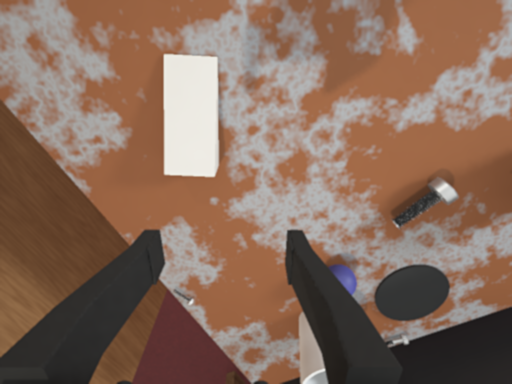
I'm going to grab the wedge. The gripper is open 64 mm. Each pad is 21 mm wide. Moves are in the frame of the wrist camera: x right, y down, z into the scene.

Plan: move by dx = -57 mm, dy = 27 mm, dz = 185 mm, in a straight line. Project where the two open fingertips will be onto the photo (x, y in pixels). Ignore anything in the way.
[166, 239] and [220, 239]

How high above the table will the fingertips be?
20 mm

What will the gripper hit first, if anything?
Nothing

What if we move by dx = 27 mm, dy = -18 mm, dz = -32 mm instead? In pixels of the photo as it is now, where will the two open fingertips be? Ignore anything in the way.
[202, 217] and [359, 217]

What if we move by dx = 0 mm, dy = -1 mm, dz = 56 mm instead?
[188, 230] and [277, 231]

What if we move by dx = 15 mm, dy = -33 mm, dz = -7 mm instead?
[188, 182] and [317, 183]

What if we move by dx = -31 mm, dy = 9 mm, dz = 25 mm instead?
[126, 254] and [231, 254]
